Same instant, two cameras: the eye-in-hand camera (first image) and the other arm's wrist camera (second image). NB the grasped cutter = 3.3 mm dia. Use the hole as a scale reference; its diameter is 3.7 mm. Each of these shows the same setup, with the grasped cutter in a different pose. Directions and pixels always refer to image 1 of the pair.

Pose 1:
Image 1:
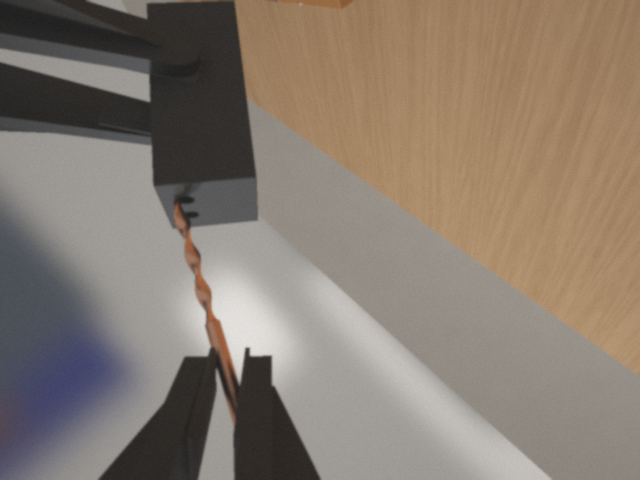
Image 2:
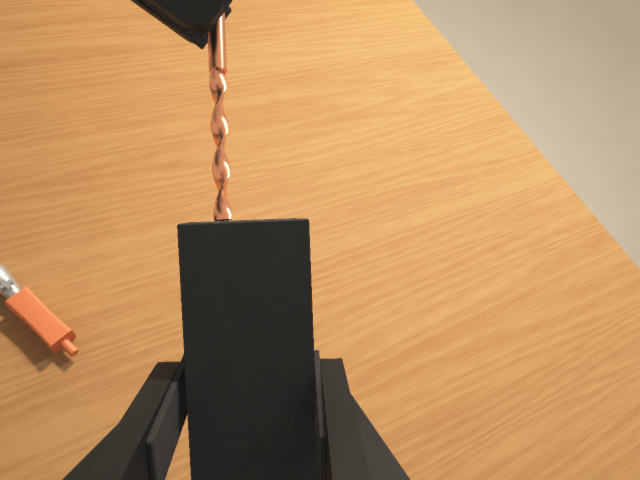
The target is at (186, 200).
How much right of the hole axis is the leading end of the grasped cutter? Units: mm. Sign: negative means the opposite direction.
-2
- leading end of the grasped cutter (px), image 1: (176, 202)

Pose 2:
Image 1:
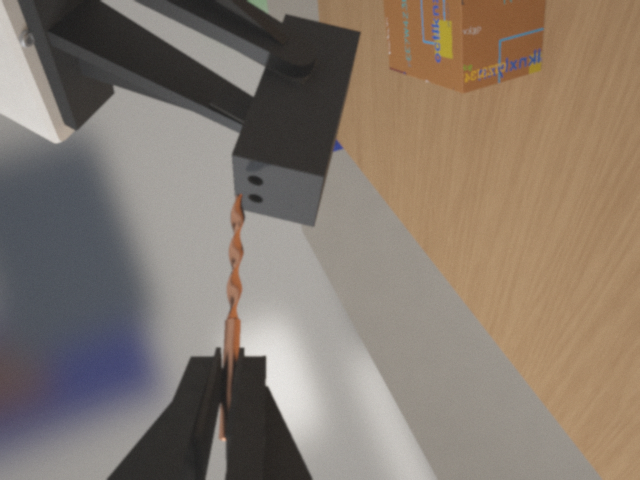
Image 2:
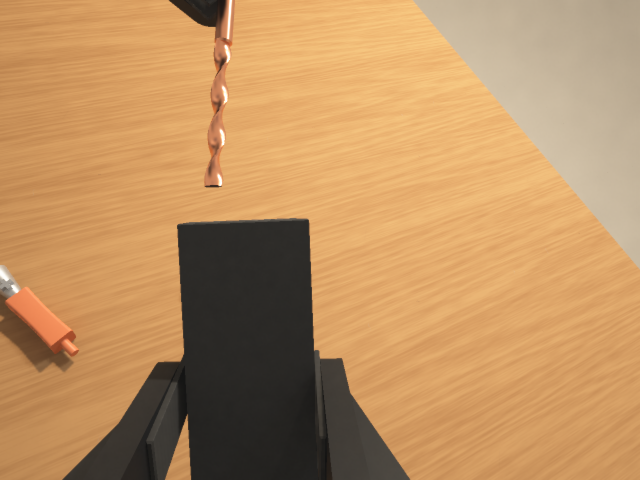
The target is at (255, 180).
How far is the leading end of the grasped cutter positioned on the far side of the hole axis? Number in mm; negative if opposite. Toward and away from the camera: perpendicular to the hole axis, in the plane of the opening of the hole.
-1
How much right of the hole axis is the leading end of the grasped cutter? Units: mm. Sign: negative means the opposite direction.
-2
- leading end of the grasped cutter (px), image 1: (238, 196)

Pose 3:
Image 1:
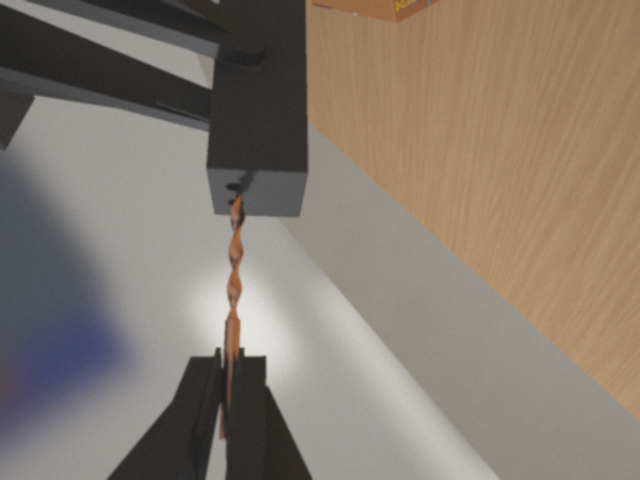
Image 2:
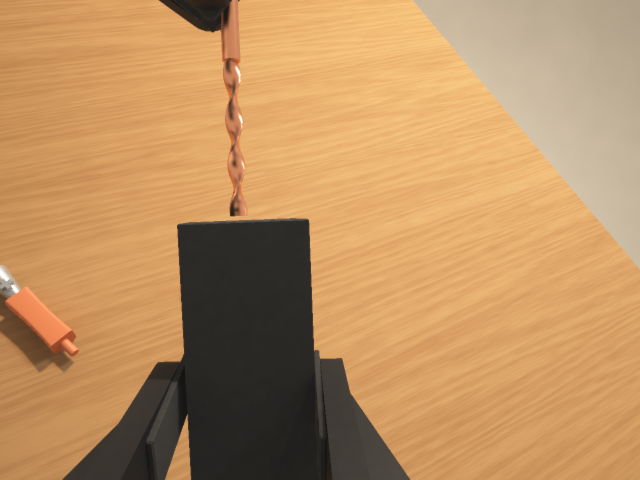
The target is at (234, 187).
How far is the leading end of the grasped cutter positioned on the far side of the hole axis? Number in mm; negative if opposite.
3
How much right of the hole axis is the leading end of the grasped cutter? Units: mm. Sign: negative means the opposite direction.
1
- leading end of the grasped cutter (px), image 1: (238, 196)

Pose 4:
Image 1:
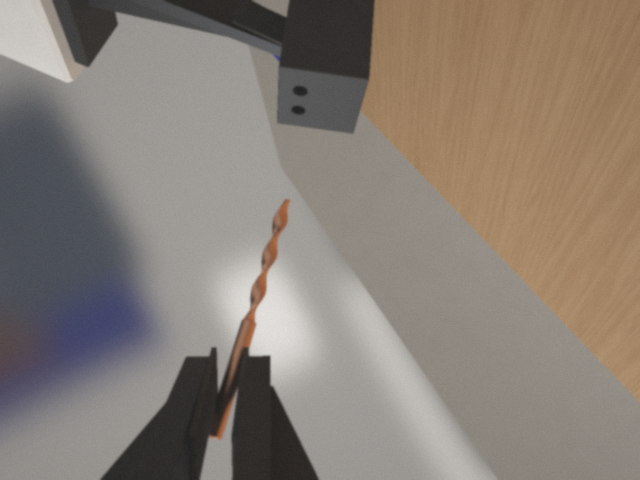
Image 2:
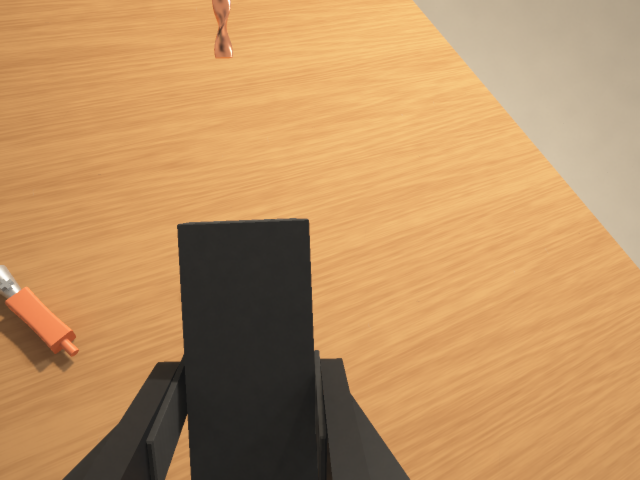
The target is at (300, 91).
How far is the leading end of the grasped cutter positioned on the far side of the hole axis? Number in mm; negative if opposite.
1
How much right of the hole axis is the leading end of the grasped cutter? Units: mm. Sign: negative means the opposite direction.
0
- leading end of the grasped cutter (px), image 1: (286, 201)

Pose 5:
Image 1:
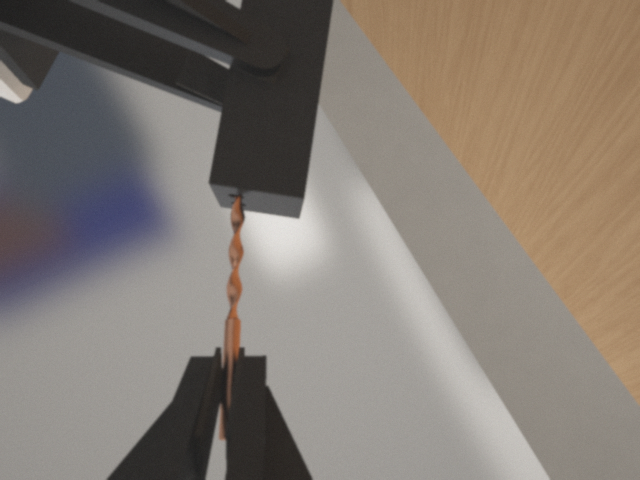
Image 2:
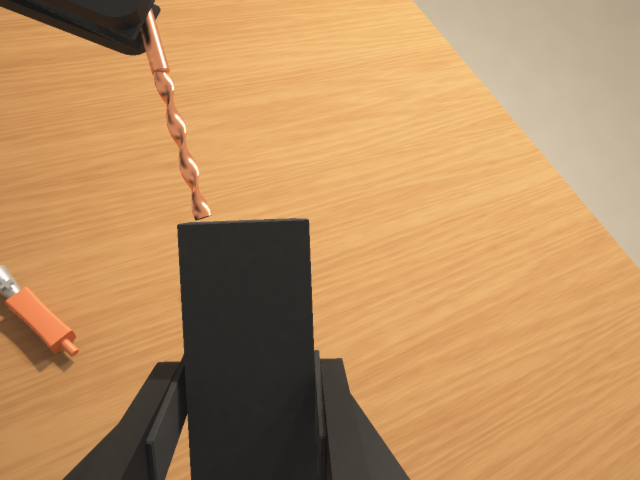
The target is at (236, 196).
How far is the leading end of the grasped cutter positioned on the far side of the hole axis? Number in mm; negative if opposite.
-4
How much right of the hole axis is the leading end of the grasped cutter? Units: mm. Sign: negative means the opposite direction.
1
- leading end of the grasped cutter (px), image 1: (238, 196)

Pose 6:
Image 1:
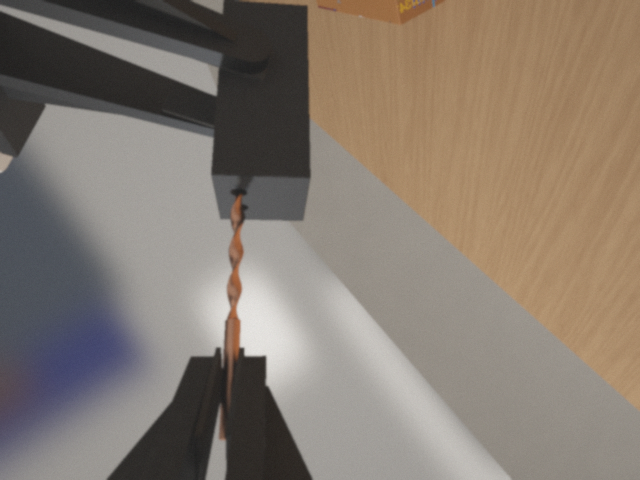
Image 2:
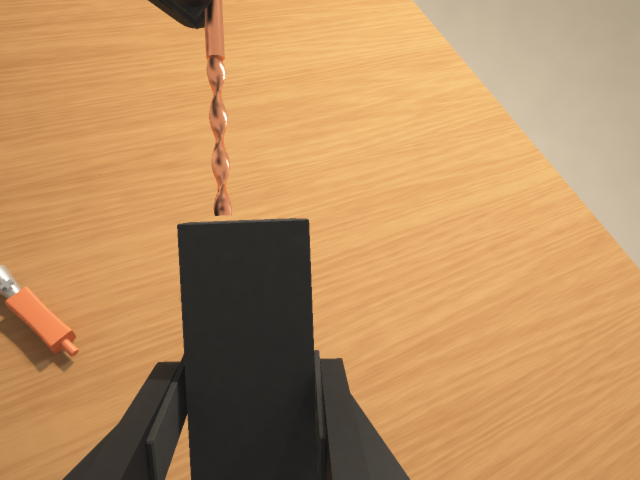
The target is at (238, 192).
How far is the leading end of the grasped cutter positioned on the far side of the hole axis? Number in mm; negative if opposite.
0
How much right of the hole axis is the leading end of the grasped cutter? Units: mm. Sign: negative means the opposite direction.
0
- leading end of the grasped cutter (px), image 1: (238, 196)
